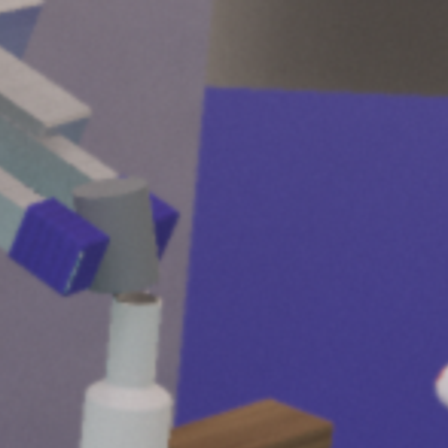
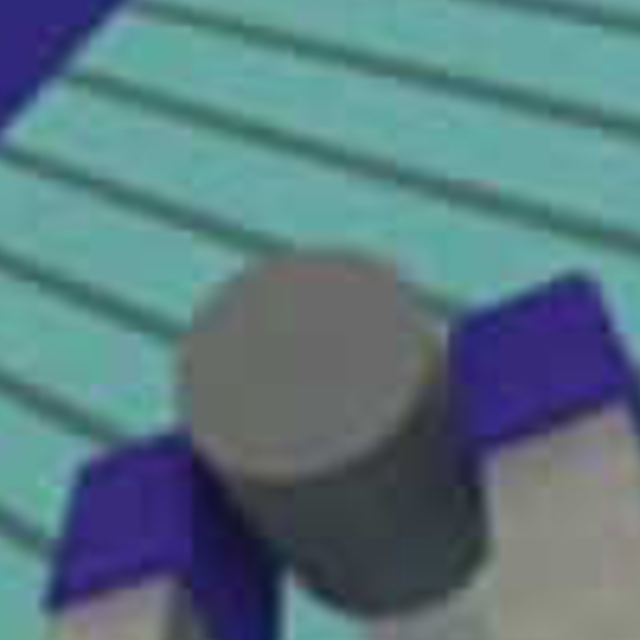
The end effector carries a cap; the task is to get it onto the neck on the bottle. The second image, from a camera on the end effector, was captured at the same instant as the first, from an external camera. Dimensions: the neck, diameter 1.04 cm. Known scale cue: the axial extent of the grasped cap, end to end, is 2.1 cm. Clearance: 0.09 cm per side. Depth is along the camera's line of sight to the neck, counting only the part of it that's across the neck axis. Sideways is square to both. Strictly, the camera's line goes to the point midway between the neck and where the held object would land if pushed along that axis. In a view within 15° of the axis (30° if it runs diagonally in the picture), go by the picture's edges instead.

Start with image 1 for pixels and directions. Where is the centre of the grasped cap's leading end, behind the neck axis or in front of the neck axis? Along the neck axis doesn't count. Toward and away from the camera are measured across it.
in front

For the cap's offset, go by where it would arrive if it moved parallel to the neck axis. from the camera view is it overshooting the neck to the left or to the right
to the left

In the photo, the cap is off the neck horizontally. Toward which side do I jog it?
The right side

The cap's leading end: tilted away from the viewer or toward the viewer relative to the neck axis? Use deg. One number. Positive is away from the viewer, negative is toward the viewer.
-1

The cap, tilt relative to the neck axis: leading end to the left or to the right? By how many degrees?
right, 12°

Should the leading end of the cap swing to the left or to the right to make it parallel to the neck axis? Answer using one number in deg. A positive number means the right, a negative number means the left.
-12
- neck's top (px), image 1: (137, 297)
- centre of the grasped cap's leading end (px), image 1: (122, 282)
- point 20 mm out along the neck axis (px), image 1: (144, 208)
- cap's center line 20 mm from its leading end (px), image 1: (110, 192)
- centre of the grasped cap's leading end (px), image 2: (392, 513)
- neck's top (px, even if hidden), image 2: (371, 530)
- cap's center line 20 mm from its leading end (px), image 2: (306, 367)
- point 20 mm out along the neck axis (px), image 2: (248, 357)
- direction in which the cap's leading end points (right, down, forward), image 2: [0.28, 0.68, 0.68]
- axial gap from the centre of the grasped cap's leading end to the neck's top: 3 mm
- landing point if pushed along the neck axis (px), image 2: (411, 541)
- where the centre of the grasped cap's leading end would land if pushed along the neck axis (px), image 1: (121, 297)
